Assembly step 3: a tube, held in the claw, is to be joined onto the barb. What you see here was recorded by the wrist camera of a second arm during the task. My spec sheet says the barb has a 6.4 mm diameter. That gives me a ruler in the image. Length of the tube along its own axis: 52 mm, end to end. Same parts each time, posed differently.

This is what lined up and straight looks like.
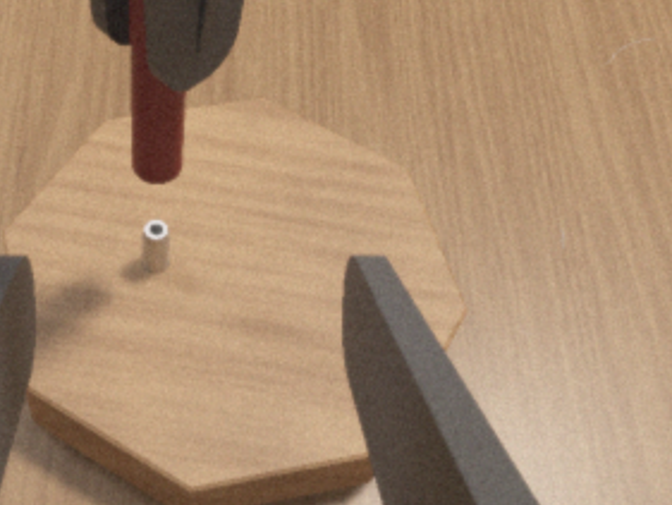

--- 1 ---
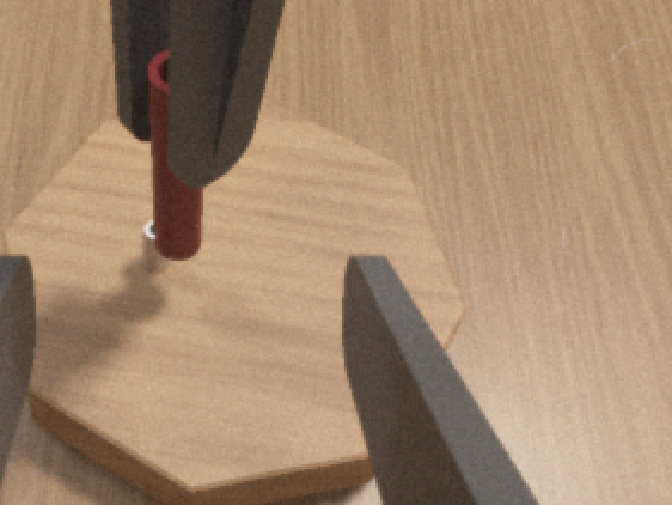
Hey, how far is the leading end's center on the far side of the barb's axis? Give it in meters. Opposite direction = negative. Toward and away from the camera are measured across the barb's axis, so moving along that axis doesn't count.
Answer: -0.0053
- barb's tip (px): (156, 229)
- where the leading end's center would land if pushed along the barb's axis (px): (177, 250)

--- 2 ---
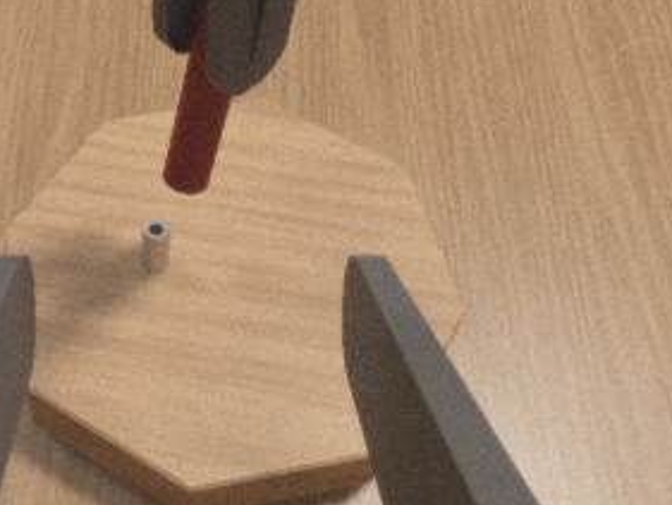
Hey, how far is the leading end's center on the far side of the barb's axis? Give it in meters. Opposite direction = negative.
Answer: 0.0058
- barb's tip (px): (156, 229)
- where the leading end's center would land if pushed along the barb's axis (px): (183, 209)

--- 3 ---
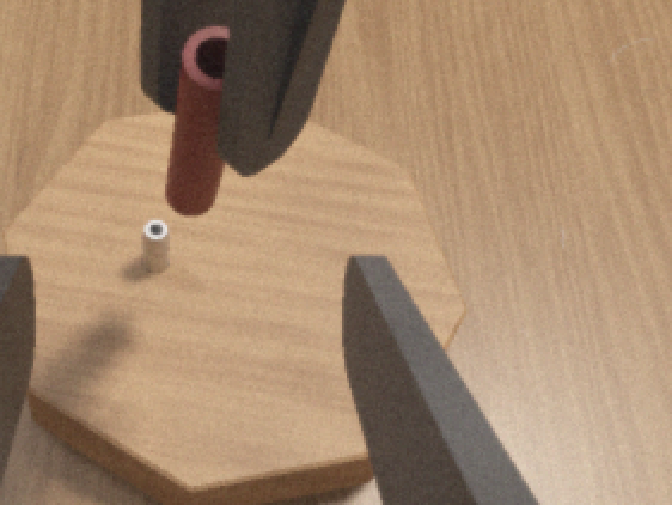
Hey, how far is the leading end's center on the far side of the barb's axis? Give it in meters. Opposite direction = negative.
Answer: -0.0080
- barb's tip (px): (156, 229)
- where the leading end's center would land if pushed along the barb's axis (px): (186, 261)

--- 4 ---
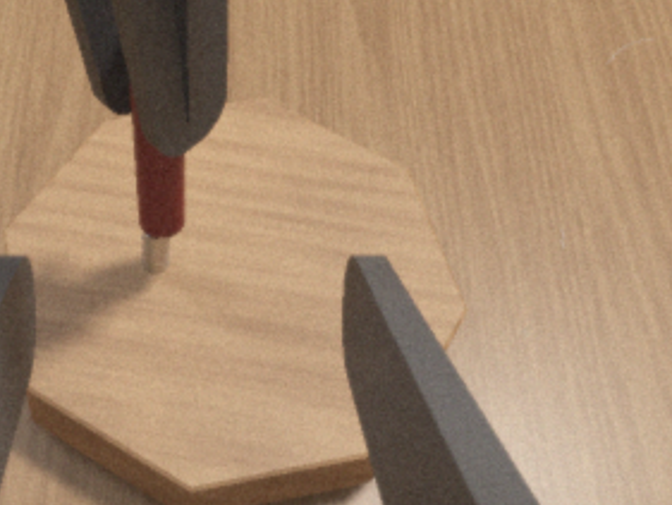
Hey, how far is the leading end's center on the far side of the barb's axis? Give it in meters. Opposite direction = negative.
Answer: 0.0000
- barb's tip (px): (156, 229)
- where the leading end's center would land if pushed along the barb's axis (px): (161, 229)

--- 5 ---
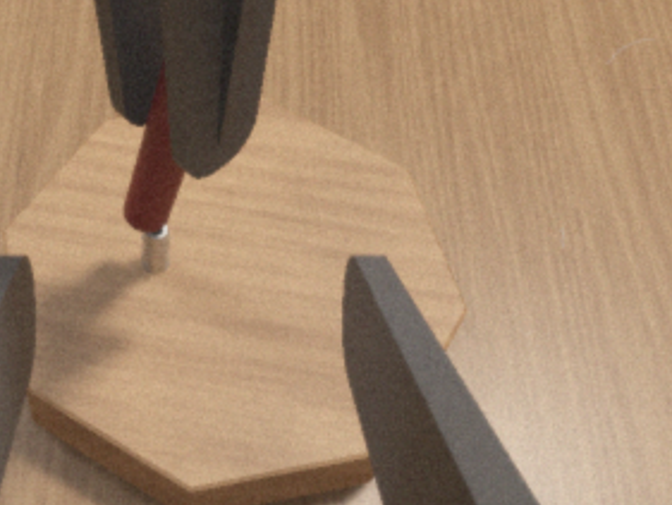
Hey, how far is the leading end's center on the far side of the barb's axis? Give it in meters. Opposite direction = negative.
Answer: 0.0004
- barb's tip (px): (156, 229)
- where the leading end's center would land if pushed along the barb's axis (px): (145, 227)

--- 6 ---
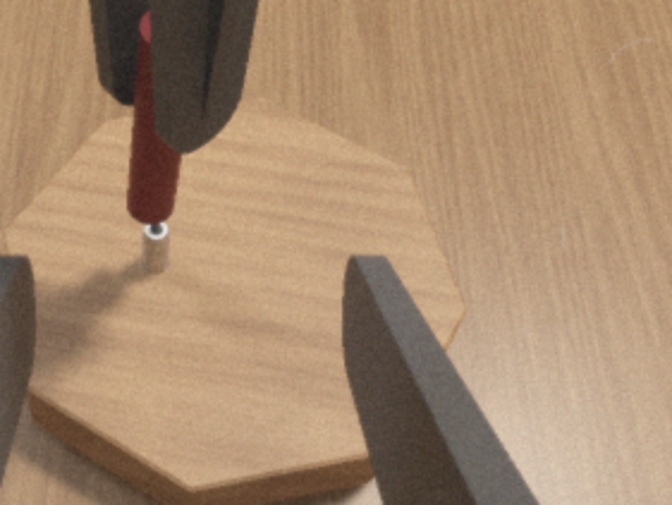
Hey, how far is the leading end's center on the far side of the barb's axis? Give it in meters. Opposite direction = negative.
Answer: -0.0011
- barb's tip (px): (156, 229)
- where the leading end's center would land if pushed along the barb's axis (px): (150, 233)
